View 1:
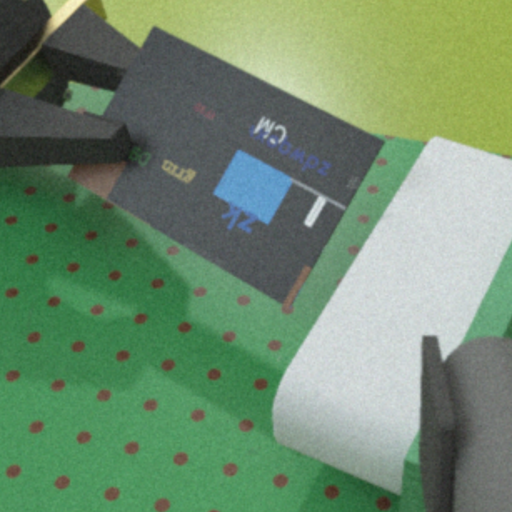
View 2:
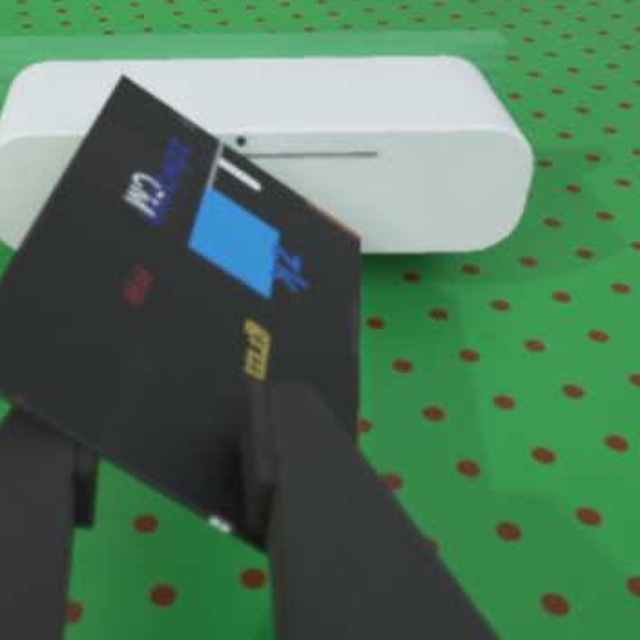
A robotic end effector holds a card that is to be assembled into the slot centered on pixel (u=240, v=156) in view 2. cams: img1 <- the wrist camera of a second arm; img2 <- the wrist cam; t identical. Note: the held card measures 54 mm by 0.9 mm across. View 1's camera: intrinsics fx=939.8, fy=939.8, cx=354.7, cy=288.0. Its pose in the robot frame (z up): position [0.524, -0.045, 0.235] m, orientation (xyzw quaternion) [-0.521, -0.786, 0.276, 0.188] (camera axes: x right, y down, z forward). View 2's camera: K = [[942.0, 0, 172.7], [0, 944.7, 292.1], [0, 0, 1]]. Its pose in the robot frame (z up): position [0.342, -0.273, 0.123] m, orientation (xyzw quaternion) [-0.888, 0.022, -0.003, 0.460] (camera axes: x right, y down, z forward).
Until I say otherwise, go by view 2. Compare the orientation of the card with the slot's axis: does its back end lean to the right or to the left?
left
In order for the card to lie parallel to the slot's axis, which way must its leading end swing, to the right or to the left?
left
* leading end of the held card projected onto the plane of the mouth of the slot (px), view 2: [240, 134]
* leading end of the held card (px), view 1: [337, 225]
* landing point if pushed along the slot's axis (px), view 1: [370, 236]
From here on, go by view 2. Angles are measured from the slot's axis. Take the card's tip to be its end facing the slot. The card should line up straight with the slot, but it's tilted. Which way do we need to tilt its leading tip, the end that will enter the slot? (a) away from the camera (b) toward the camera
b
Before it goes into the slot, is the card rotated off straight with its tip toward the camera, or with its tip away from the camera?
It's rotated with its tip away from the camera.
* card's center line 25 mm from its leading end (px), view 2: [227, 223]
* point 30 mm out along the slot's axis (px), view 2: [250, 237]
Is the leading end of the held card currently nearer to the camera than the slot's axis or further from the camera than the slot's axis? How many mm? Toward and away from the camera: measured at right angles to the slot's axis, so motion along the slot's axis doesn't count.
4.7 mm nearer
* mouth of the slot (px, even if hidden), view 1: [369, 248]
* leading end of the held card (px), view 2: [243, 158]
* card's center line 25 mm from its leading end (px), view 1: [266, 186]
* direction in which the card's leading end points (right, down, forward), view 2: [0.17, -0.54, 0.82]
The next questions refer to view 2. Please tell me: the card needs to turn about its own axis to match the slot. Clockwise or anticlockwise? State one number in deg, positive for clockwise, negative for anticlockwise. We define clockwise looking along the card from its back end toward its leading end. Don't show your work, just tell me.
-33.5
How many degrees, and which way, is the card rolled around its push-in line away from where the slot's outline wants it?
33.5° clockwise.
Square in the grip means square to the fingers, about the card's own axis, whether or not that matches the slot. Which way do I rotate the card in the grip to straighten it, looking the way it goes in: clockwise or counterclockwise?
counterclockwise
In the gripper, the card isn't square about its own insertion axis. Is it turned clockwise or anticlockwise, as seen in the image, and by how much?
clockwise, 29.8°
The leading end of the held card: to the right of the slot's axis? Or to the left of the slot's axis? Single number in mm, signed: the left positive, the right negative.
-0.6
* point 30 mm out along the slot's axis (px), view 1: [275, 214]
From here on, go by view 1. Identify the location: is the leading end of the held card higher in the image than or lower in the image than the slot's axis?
higher
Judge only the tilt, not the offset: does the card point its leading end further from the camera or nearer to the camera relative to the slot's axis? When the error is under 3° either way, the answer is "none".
nearer
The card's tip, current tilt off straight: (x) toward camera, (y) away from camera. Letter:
x
